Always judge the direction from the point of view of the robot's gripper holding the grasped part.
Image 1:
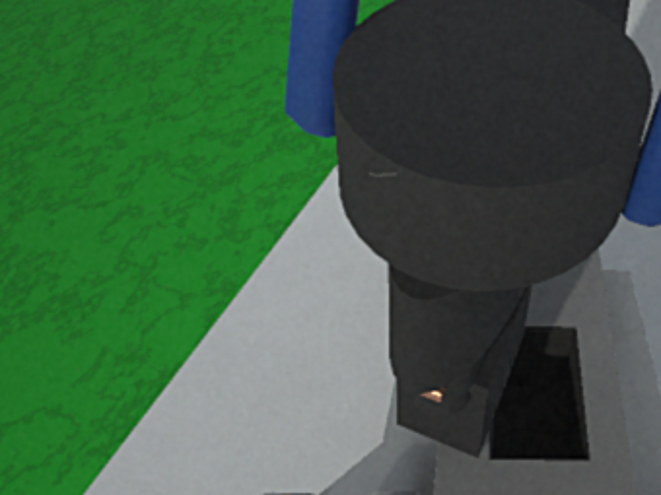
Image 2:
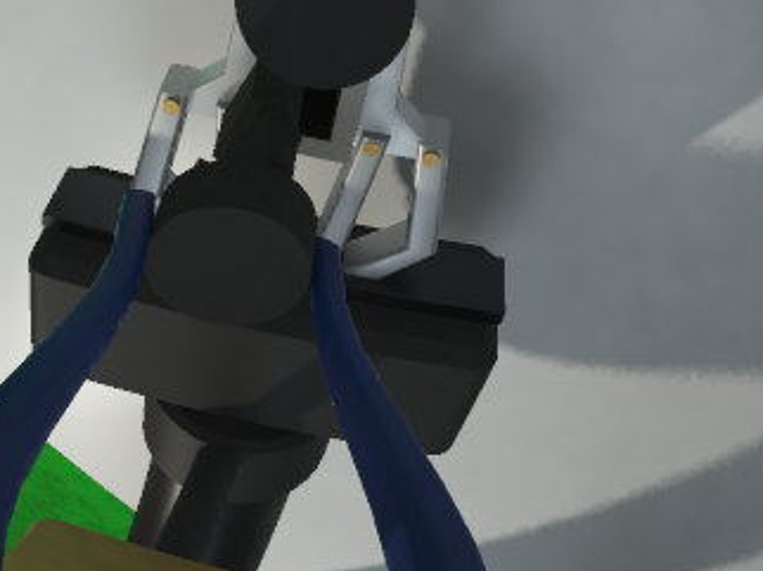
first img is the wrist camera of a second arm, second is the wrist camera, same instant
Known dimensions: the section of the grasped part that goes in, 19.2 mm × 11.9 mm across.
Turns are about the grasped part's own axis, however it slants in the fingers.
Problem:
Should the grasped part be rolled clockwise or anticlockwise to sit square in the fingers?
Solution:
Anticlockwise
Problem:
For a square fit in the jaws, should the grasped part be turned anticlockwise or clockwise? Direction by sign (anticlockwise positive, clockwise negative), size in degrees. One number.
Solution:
8.0
